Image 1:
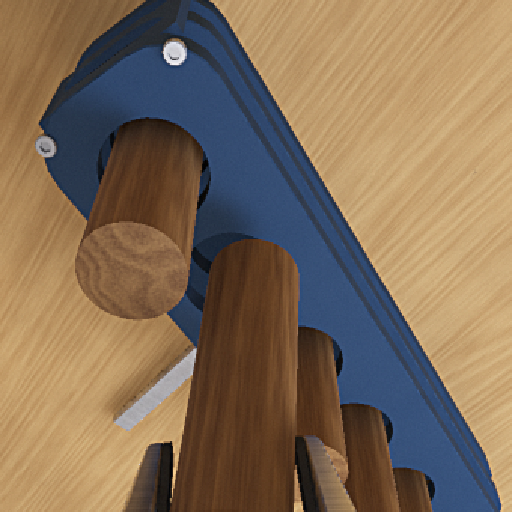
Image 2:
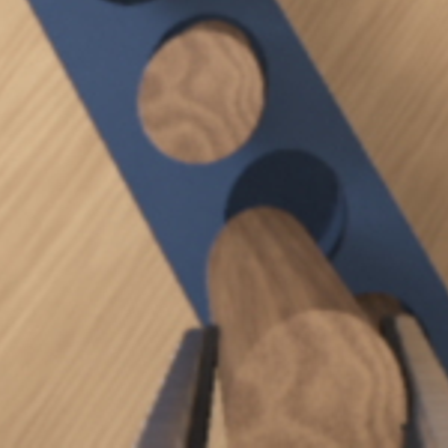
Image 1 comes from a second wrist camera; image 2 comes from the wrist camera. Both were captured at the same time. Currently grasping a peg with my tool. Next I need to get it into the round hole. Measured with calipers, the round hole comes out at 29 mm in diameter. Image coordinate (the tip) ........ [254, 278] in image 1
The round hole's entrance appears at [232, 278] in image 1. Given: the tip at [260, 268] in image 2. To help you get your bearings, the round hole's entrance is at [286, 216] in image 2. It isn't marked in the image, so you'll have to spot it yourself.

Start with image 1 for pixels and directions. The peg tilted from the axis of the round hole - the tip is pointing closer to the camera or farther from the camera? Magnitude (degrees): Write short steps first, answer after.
Tip at [254, 278]
50 mm back along its center line: [241, 413]
If it were straight, that would be at [253, 405]
The difference has a component of 8.5 px farther from the camera
At about 3.39 px/mm, that's 8.5 / 3.39 = 2.5 mm
Its back end leans asin(2.5 / 50) = 3° that way, so its tip points closer to the camera
Final answer: closer, 3 deg
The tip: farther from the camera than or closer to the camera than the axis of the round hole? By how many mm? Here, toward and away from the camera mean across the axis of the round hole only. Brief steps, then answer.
Image 1: tip at [254, 278], round hole at [232, 278]
Image 2: tip at [260, 268], round hole at [286, 216]
Let g be the gap along the axis, d the offset away from image 1's camera, and s the offset to the right in image 1
s ≈ 6.0 mm
In image 1 it looks -0.5 mm out along the axis: 0.54 g + 0.84 d - 0.02 s = -0.5
In image 2 it looks 7.8 mm out along the axis: 0.21 g - 0.93 d - 0.3 s = 7.8
Solving: g = 11.4 mm, d = -7.8 mm
Final answer: closer, 7.8 mm
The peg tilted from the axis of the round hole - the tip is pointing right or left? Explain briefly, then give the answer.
Tip at [254, 278]
50 mm back along its center line: [241, 413]
If it were straight, that would be at [253, 405]
The difference has a component of 12.3 px left
At about 4.62 px/mm, that's 12.3 / 4.62 = 2.7 mm
Its back end leans asin(2.7 / 50) = 3° that way, so its tip points right
Final answer: right
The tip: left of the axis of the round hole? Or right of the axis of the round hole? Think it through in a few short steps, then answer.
Tip at [254, 278], round hole at [232, 278]
Gap along the axis ≈ 11.5 mm
Pushed straight in, it lands at [254, 255]
Its miss has a component of 21.3 px right
Scale that way ≈ 3.57 px/mm
Offset = 21.3 / 3.57 = 6.0 mm
Final answer: right
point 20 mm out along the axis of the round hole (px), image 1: [230, 320]
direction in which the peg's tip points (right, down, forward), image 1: [0.08, -0.72, 0.68]
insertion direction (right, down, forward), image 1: [0.03, -0.69, 0.72]
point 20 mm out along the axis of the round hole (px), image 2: [291, 237]
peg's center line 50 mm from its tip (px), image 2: [286, 335]
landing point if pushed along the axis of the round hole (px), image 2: [259, 254]
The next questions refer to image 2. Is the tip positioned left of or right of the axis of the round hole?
left
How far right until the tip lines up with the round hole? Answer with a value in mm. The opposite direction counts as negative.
6.1
